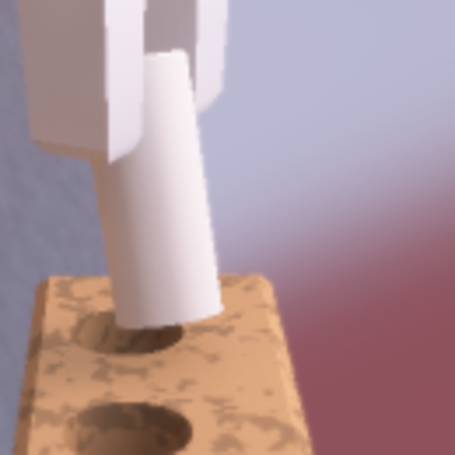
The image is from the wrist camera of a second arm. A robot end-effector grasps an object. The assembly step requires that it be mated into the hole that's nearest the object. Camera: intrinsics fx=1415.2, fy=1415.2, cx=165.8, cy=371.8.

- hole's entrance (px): [126, 331]
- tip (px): [169, 317]
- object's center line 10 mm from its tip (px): [153, 212]
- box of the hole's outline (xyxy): [69, 308, 183, 355]
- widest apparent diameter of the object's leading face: 106 px
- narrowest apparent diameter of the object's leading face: 16 px
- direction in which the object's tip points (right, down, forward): [0.14, 0.97, 0.19]
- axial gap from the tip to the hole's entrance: 3.4 mm
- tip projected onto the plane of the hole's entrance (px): [169, 349]
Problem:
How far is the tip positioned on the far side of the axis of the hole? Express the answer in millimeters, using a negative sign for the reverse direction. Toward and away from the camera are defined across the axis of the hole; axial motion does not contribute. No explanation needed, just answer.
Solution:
-4.2
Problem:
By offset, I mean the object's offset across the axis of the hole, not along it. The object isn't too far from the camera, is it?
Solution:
No, it isn't.
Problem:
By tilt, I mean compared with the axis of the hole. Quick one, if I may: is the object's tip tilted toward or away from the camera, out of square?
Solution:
Toward
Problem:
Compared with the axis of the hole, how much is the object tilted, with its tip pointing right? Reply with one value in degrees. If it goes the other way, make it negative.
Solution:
8
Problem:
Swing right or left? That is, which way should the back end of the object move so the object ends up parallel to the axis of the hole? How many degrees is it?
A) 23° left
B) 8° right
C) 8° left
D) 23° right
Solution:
B
